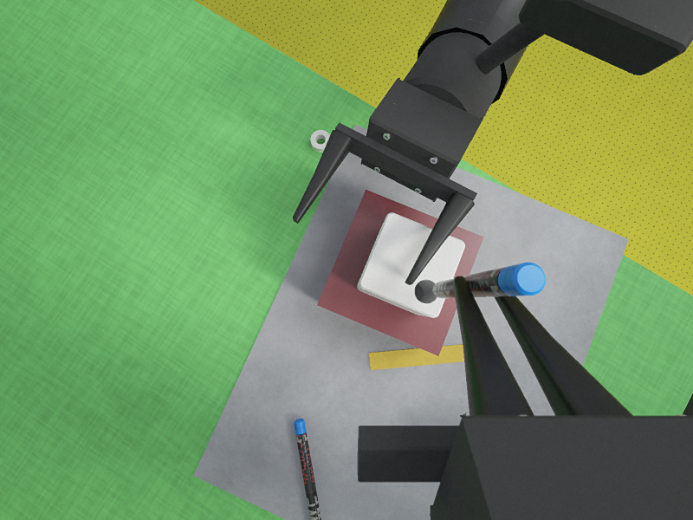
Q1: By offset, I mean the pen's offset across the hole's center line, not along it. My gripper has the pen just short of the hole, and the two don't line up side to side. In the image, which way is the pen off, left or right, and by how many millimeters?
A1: Right, 2.0 mm

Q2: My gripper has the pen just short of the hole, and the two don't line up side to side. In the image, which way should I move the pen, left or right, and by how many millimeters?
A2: Left, 2.0 mm
